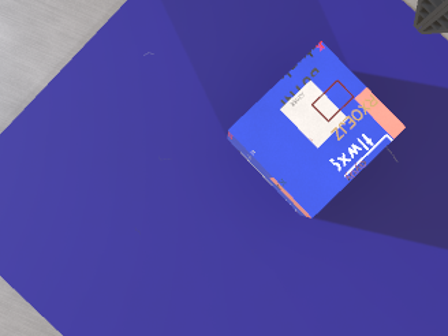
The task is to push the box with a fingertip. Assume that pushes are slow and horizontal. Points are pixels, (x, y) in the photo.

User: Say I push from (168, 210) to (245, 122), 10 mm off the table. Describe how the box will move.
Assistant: It slides, and turns clockwise by about 20° (seen from above).
